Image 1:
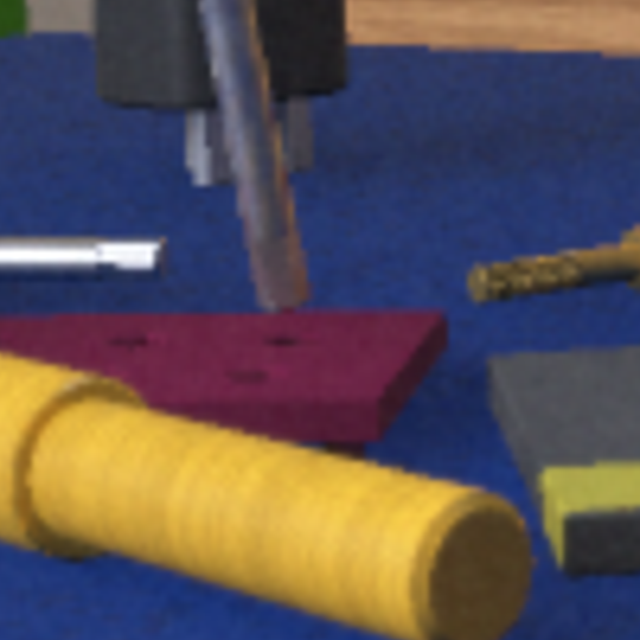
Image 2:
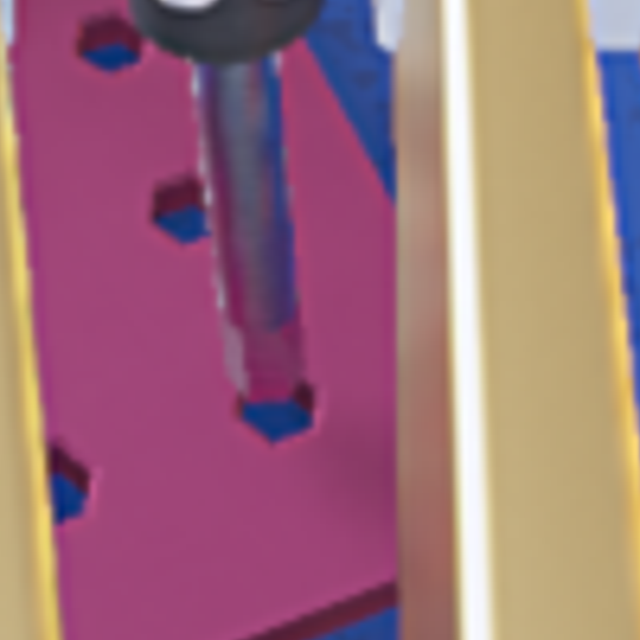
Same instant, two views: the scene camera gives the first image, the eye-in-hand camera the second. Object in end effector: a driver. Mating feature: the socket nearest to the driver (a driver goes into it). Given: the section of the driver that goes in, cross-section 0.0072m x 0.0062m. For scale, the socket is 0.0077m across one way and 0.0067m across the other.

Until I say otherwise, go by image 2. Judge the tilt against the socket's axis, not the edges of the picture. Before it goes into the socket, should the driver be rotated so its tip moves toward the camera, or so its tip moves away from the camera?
It should be rotated so its tip moves away from the camera.
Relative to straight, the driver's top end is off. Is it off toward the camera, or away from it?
away
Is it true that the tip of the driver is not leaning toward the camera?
No
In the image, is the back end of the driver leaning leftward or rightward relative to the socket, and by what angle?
Leftward, 7°
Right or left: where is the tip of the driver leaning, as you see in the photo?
right
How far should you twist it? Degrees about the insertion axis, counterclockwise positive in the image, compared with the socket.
+20
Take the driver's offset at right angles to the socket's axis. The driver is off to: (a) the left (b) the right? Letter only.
a
